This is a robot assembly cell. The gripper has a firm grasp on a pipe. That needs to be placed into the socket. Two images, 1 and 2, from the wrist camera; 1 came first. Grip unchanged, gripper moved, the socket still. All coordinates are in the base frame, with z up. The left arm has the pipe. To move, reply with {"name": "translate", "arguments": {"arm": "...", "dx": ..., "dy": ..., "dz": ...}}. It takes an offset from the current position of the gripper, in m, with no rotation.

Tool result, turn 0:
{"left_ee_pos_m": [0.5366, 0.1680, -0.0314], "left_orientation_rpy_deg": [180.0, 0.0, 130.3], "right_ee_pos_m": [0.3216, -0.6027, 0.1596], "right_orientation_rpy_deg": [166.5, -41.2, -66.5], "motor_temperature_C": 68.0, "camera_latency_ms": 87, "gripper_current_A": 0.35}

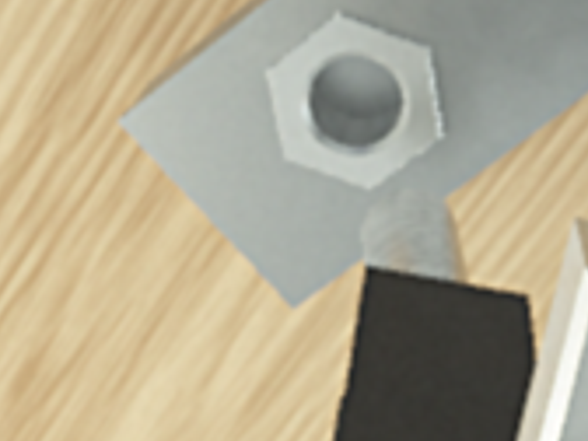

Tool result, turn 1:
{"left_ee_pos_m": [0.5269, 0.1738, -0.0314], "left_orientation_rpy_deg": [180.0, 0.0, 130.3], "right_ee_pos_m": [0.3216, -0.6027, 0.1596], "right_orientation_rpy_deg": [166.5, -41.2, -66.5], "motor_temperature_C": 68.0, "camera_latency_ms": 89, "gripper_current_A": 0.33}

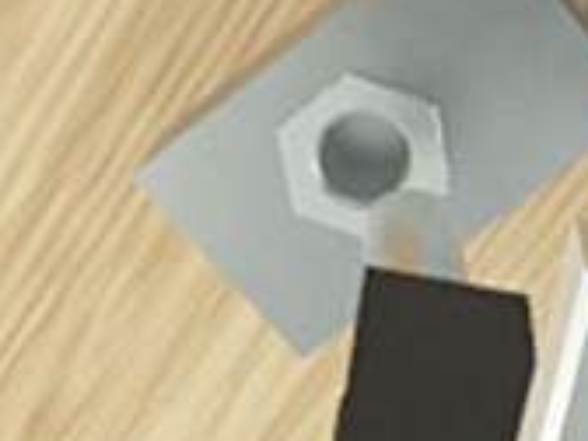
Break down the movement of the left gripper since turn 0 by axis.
[-0.0097, 0.0058, 0.0000]
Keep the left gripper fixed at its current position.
{"name": "translate", "arguments": {"arm": "left", "dx": 0.0000, "dy": 0.0000, "dz": 0.0000}}
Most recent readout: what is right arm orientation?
[166.5, -41.2, -66.5]
